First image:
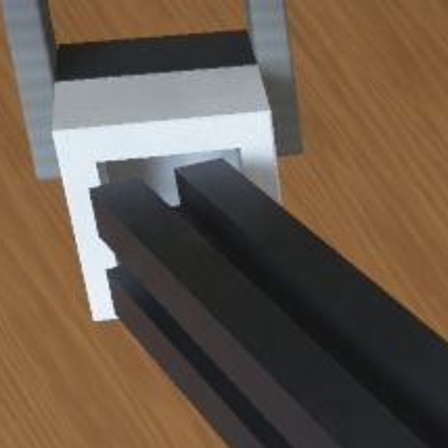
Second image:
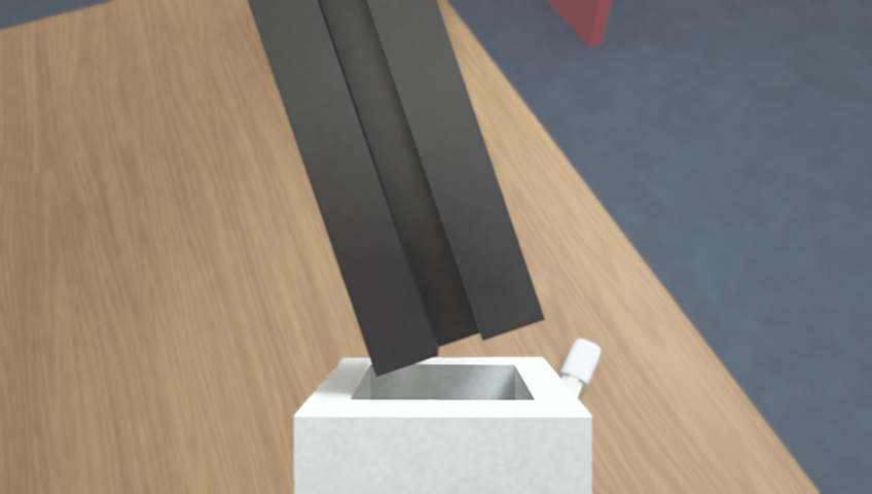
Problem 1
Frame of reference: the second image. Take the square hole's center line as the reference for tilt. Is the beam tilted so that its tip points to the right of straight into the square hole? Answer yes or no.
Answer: yes
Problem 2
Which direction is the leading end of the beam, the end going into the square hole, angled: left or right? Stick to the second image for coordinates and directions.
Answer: right
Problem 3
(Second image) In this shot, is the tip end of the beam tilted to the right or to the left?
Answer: It's tilted to the right.
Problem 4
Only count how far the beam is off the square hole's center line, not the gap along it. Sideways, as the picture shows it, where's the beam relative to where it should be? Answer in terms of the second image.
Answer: Too far right
